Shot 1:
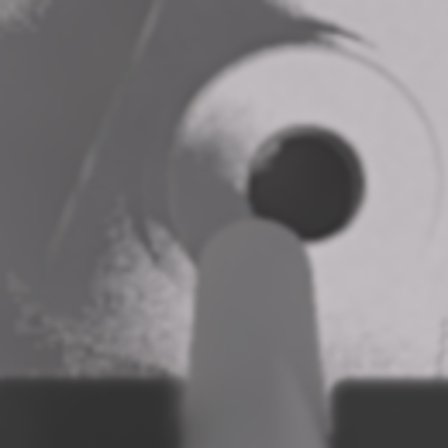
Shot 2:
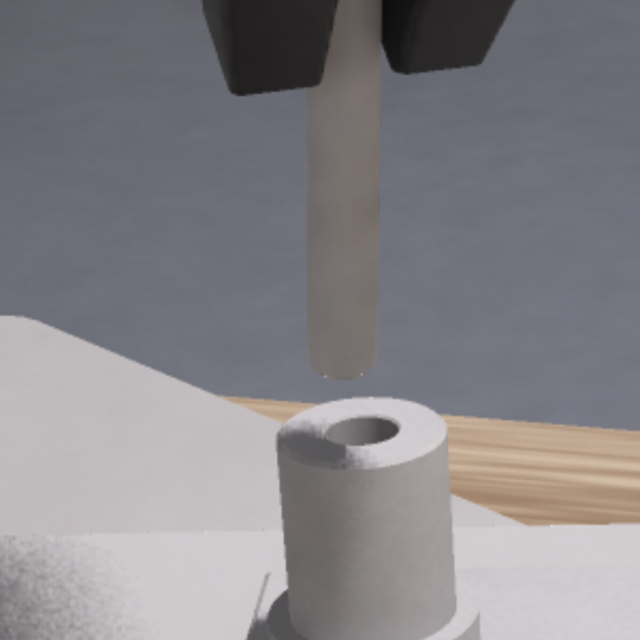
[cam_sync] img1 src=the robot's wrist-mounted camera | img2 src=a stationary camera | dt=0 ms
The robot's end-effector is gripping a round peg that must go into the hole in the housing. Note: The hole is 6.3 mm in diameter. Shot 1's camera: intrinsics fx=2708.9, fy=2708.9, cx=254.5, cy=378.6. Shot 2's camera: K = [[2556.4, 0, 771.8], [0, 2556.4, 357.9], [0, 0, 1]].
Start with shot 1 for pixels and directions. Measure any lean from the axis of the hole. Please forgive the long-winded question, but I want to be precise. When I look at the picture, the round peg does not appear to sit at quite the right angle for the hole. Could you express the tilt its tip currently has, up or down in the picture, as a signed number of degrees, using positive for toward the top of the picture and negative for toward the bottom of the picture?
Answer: +12°
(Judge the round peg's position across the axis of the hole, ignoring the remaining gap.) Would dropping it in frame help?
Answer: No
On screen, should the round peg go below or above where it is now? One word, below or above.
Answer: above
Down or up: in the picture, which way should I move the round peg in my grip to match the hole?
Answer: up
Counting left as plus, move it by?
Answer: -2.6 mm
